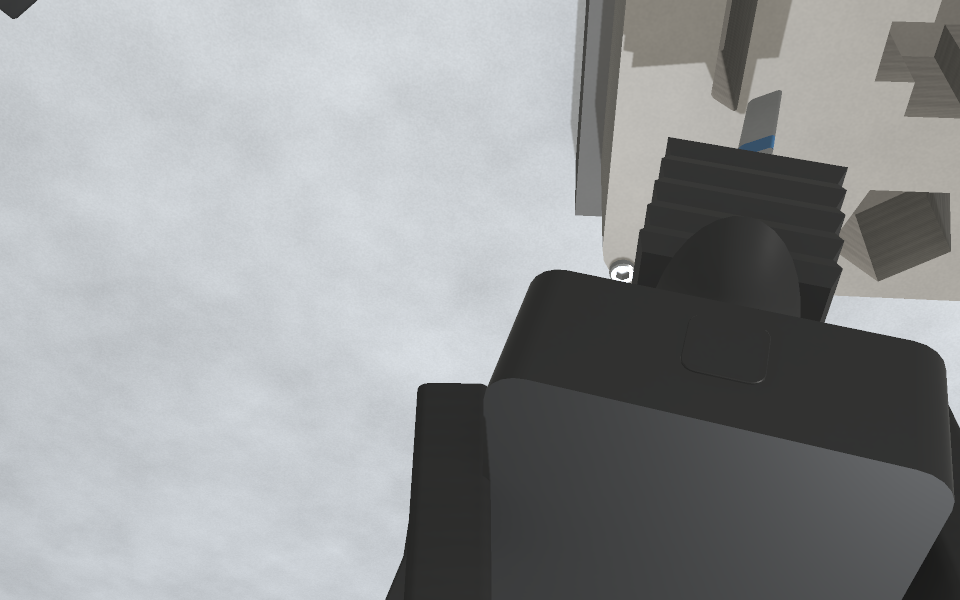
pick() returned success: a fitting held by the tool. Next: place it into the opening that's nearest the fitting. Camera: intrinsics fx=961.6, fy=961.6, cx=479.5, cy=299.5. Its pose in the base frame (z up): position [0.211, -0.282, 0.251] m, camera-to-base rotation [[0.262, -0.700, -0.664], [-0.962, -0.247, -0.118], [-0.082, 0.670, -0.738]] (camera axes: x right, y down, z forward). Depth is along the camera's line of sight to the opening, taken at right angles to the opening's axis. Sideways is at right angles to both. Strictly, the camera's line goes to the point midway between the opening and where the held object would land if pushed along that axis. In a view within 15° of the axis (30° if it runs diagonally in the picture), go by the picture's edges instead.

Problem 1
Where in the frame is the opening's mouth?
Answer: (733, 47)

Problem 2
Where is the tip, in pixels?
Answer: (752, 149)

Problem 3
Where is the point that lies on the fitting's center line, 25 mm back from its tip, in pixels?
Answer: (739, 221)

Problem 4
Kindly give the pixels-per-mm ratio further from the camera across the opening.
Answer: 4.3

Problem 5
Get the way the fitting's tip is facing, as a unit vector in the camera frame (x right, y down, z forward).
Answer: [0.30, -0.64, 0.71]

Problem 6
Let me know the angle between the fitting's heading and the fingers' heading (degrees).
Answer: 17

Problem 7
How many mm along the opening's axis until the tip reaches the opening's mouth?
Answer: 19.3 mm

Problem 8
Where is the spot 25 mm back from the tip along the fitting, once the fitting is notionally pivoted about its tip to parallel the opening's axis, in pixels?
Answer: (770, 225)

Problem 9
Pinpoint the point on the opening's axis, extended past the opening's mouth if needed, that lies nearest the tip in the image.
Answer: (745, 95)

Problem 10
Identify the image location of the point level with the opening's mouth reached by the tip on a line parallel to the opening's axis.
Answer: (741, 100)

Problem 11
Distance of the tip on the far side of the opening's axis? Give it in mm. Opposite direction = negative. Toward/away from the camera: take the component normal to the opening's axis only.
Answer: 12.9

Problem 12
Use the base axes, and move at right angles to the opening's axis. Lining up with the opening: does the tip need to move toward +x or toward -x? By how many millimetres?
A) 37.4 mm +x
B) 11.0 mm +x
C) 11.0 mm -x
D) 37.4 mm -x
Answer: B

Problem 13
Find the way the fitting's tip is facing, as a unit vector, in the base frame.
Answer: [0.06, -0.21, -0.98]

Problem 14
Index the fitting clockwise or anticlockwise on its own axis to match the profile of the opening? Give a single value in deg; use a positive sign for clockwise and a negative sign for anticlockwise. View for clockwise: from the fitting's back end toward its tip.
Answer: -1

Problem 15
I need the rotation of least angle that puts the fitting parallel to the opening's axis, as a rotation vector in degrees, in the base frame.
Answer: [12, 3, 0]

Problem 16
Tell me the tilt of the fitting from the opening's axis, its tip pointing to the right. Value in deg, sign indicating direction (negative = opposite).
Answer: 12

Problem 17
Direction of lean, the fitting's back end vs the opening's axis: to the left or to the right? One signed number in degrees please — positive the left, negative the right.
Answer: 12

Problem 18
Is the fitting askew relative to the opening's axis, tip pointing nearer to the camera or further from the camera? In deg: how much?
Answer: 5° further

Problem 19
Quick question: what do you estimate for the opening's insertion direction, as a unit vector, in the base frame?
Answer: [0.00, 0.00, -1.00]

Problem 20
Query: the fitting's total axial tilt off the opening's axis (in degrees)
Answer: 13
